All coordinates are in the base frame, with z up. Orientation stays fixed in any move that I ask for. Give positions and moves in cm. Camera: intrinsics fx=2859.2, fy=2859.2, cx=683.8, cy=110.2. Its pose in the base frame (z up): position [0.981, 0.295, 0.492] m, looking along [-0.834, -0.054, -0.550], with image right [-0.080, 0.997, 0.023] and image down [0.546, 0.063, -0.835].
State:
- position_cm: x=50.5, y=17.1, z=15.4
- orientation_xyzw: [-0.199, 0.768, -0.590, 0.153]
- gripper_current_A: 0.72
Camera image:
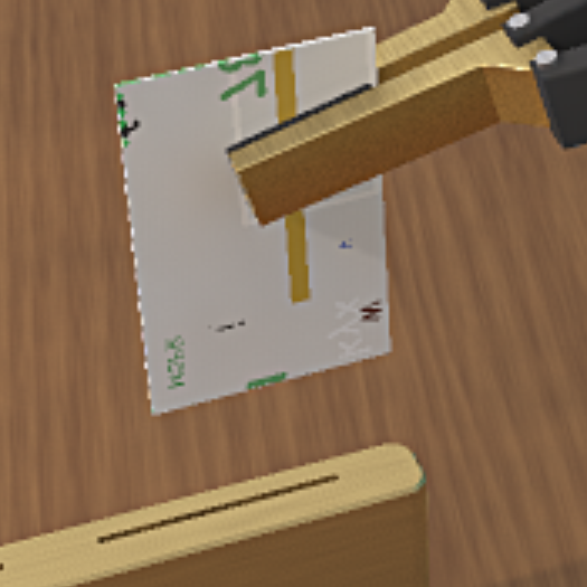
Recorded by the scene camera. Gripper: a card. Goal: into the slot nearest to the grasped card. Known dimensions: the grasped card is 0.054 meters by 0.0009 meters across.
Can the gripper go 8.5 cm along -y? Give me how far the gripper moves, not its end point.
x=0.0, y=-8.5, z=0.0

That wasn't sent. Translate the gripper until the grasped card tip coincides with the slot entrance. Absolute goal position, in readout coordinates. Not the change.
x=51.3, y=15.9, z=12.4
